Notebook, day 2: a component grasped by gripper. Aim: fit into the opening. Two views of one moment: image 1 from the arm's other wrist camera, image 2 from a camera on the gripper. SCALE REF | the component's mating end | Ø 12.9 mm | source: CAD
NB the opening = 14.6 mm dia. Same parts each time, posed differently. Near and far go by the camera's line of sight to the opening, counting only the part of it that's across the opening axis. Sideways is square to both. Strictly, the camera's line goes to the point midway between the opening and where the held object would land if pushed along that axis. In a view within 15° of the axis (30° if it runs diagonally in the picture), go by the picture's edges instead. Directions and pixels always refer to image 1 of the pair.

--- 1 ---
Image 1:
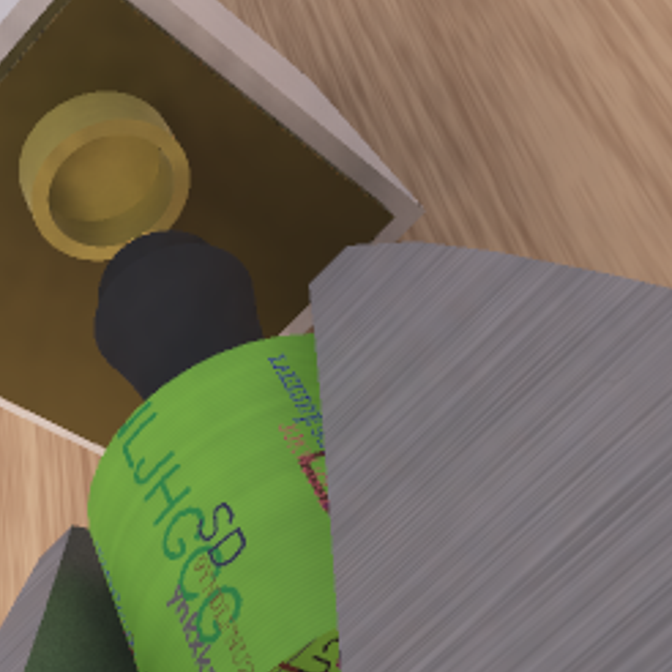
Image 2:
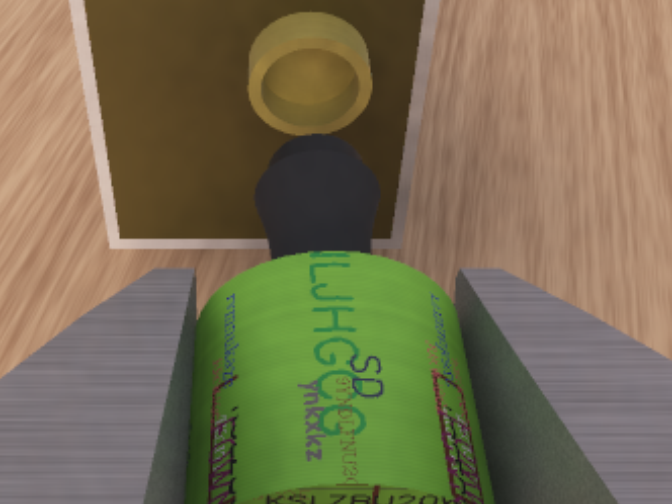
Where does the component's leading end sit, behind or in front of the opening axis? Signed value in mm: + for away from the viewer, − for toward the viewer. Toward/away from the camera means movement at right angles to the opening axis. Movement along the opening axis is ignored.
0.0
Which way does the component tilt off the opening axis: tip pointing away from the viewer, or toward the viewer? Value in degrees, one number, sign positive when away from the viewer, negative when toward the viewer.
0
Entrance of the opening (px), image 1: (112,192)
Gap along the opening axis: 17.4 mm

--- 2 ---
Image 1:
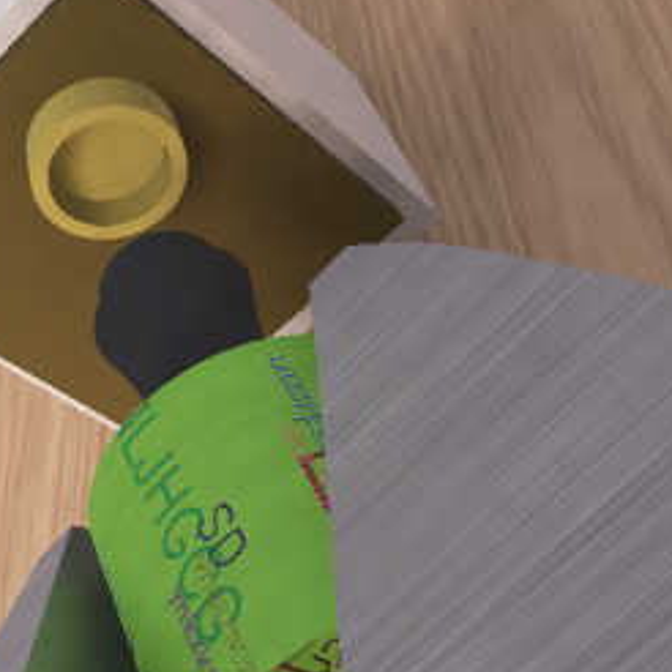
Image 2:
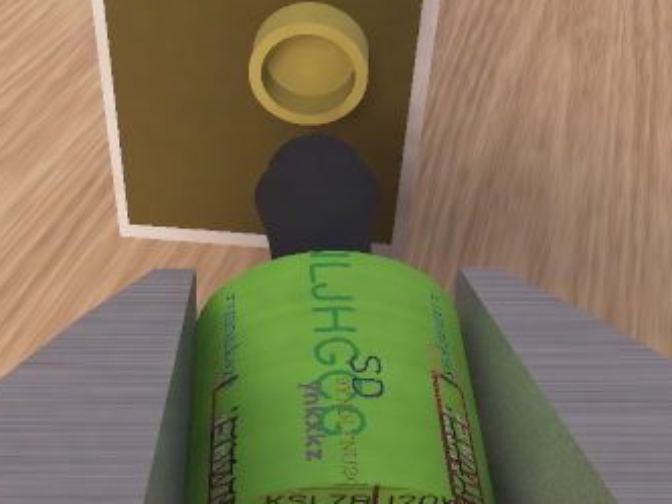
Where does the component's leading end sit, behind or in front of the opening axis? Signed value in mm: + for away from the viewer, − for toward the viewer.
-1.5
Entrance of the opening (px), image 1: (110,174)
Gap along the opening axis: 23.0 mm

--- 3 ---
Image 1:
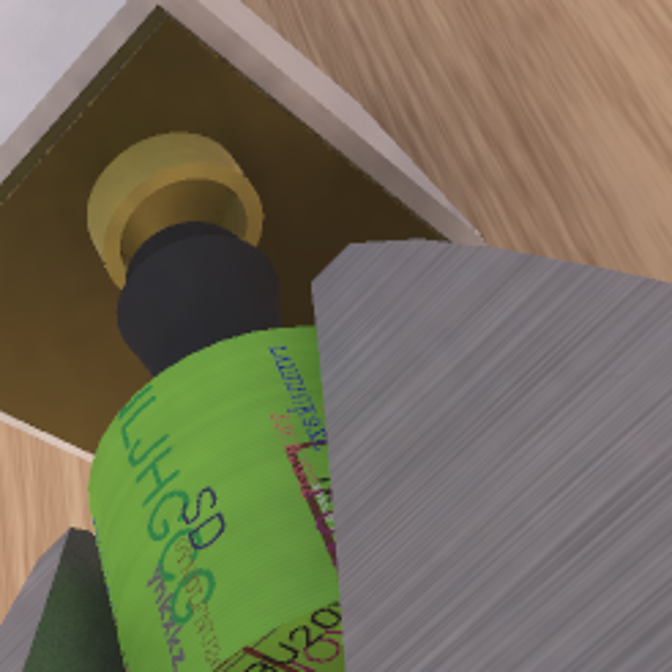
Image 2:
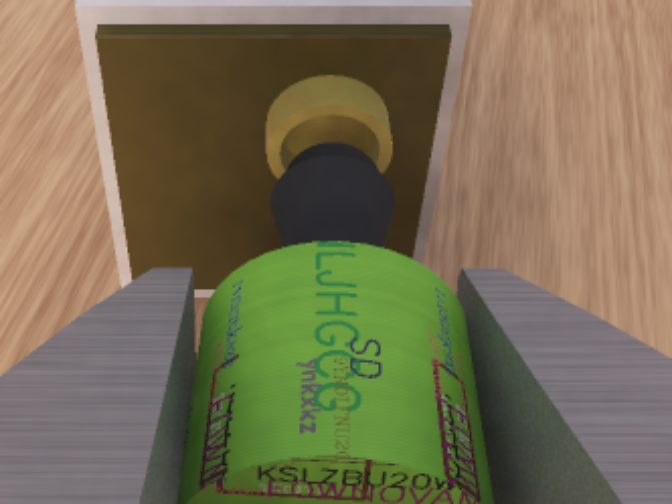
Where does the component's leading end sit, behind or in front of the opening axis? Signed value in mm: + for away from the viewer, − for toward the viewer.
-3.4
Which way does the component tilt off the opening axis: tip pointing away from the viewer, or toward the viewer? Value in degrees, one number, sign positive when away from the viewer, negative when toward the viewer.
3
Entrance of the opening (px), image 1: (184,236)
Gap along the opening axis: 9.3 mm

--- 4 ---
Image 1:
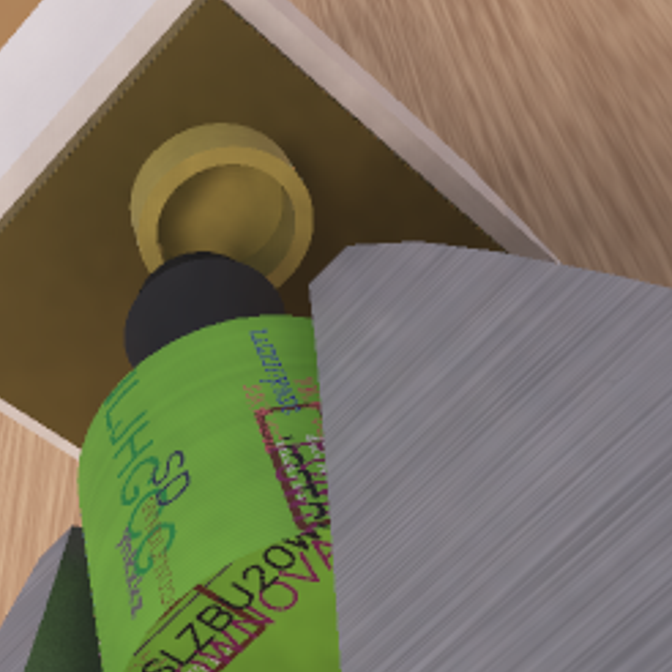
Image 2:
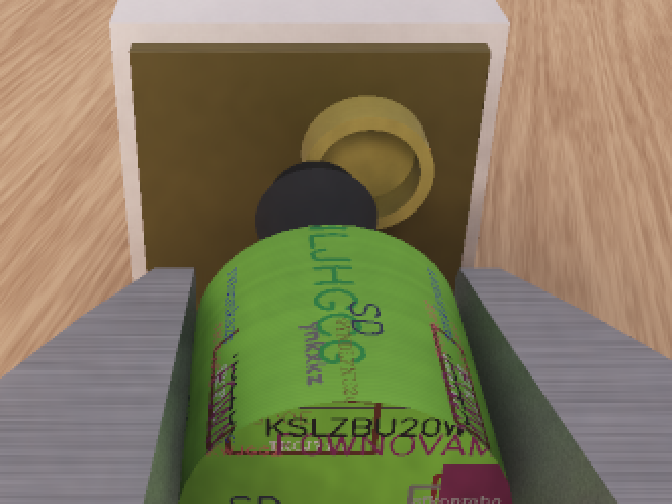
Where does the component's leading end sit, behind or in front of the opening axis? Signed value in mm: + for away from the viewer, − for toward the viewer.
5.4
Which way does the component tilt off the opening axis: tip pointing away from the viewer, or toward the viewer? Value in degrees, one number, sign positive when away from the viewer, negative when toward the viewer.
0
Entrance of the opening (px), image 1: (226,229)
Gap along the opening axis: 2.6 mm

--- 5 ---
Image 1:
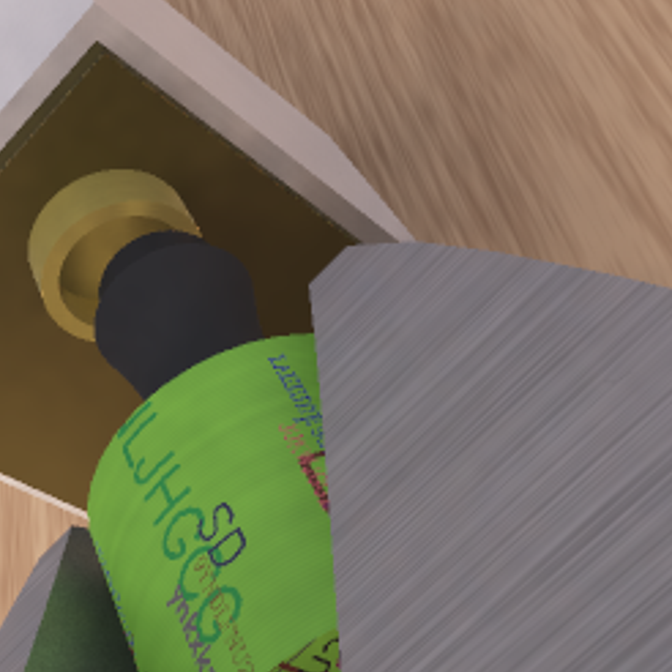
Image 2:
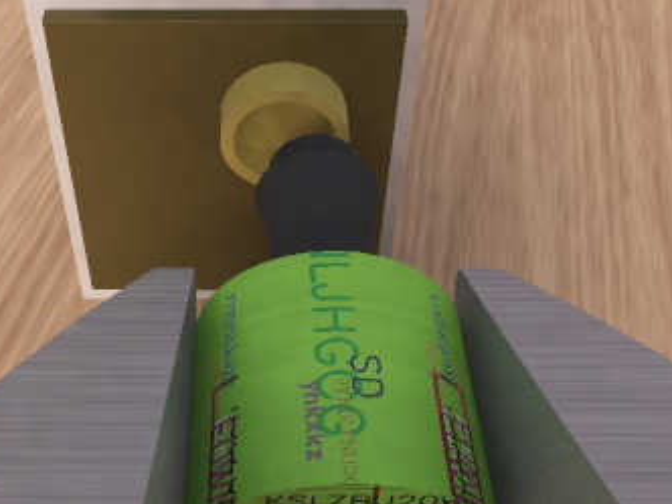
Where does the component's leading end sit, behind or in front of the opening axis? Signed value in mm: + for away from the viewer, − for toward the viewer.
-3.3
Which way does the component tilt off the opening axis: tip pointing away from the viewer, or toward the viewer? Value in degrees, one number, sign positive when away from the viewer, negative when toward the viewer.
-1
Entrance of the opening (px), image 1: (125,274)
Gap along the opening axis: 7.6 mm
